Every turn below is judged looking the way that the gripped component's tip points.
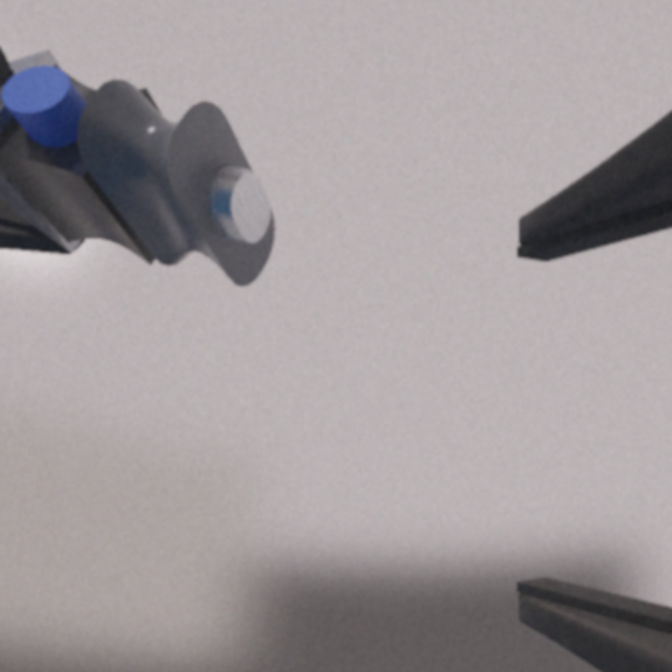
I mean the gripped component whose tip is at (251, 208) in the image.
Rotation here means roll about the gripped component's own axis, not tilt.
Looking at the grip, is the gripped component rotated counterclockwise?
No
